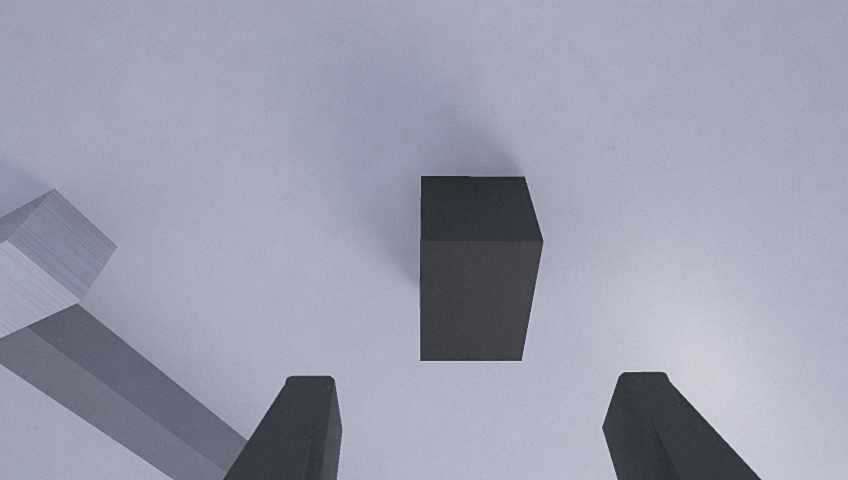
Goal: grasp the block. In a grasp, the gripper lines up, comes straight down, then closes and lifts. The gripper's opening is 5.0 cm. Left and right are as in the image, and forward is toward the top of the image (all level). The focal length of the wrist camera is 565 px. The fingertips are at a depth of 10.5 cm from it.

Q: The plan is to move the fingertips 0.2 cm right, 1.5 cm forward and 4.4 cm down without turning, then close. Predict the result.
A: It's held firmly, and lifts cleanly.

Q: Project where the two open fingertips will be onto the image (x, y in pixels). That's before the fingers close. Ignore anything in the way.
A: (360, 203) and (578, 201)

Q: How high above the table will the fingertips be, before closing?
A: 1.1 cm
